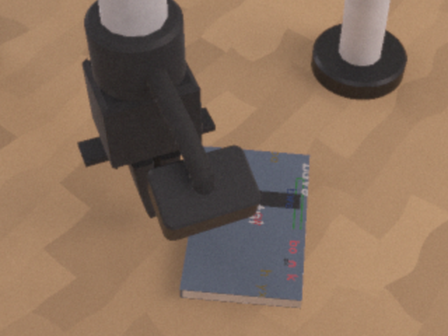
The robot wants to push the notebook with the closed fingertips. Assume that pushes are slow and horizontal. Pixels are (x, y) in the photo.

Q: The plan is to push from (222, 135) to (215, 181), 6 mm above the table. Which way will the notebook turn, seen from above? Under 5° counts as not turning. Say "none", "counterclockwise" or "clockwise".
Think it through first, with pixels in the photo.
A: In the photo, it goes mostly down.
The center of mass is at (248, 222).
The push's line passes left of the center of mass.
Pushing down, left of the center of mass, turns it counterclockwise.
Answer: counterclockwise
